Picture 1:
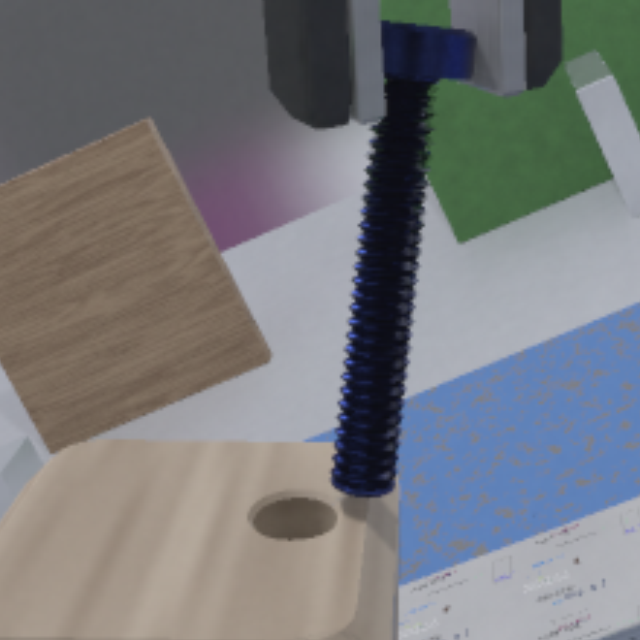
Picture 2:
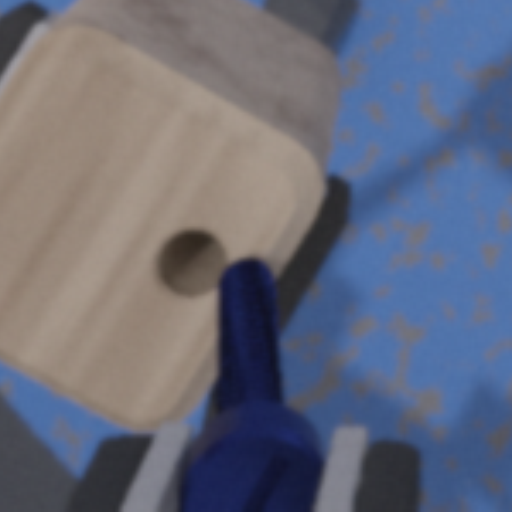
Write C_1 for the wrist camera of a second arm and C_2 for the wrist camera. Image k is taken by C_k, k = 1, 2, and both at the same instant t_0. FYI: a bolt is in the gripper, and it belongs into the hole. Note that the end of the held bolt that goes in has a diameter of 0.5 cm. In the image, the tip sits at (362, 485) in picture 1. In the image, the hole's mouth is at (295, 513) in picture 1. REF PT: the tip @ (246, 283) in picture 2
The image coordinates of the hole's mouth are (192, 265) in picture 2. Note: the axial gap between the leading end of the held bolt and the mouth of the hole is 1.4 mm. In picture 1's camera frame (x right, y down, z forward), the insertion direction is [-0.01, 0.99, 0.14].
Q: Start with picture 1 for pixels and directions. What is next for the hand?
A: Tilt the bolt's tail end 6 deg left and 6 deg towards the camera, pivoting on its tip. Move the bolt 4.9 mm left and 1.2 mm towards the camera. Then push it straight in.
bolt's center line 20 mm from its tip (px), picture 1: (392, 216)
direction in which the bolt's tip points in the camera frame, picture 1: [-0.11, 0.99, 0.02]
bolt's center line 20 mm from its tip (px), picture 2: (250, 395)
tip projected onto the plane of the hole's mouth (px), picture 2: (248, 276)
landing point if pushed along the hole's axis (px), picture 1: (362, 503)
